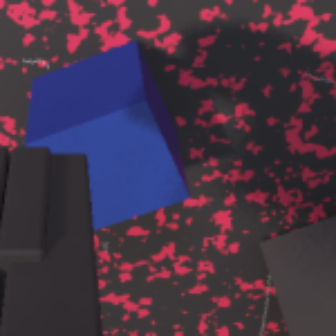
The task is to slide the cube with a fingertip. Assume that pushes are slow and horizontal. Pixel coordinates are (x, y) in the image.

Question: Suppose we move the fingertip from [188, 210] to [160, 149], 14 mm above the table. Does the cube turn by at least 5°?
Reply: Yes
